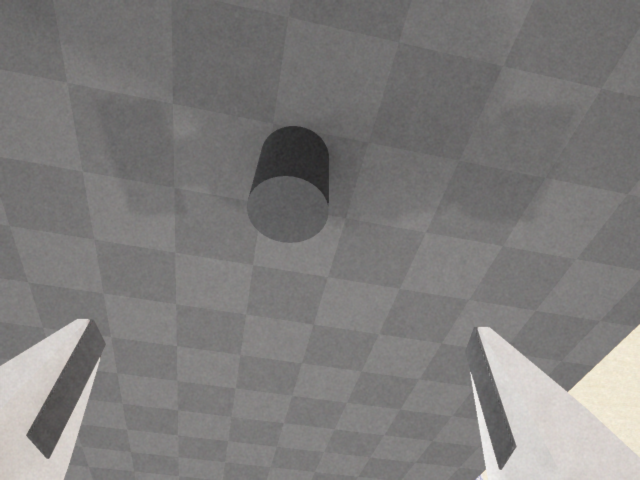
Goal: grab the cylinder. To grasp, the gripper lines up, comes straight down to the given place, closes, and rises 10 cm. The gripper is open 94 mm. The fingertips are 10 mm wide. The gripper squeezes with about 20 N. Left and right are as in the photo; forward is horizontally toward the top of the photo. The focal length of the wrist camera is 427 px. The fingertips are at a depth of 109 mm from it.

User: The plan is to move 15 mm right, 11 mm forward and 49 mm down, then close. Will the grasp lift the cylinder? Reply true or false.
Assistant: true
